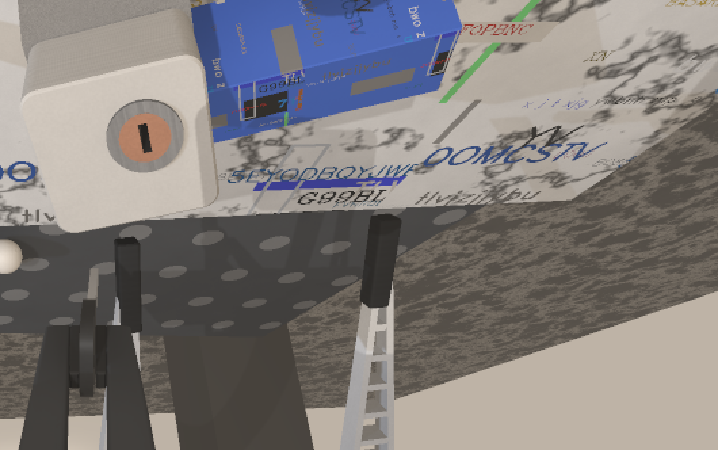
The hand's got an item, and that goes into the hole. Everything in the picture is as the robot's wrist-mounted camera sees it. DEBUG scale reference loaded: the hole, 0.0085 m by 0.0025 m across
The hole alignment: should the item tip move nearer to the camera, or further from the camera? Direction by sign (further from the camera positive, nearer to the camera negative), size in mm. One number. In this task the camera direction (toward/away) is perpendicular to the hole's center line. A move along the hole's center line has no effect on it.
-37.2
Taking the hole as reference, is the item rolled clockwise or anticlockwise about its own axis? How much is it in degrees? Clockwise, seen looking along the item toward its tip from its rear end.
13.6° clockwise
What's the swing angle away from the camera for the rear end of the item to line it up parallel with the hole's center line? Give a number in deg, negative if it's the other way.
14.9
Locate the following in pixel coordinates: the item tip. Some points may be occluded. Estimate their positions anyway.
[94, 277]
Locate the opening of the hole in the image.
[145, 138]
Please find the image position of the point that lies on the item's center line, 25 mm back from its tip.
[91, 316]
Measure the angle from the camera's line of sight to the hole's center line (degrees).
27.8
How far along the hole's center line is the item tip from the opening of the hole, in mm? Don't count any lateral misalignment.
12.3 mm
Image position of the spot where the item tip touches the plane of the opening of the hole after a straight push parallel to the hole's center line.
[94, 252]
